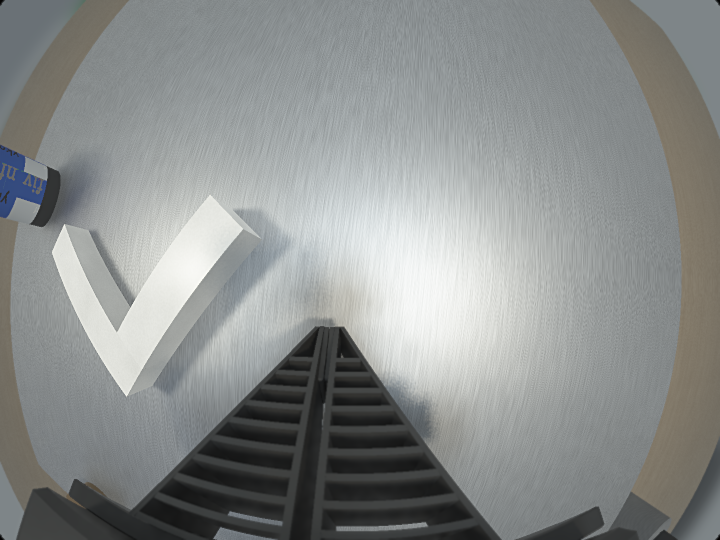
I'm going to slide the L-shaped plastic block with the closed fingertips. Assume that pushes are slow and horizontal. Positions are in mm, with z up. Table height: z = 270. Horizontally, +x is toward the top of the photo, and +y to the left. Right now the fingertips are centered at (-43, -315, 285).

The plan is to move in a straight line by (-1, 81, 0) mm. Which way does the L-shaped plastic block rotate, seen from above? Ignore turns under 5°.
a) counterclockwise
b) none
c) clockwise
b
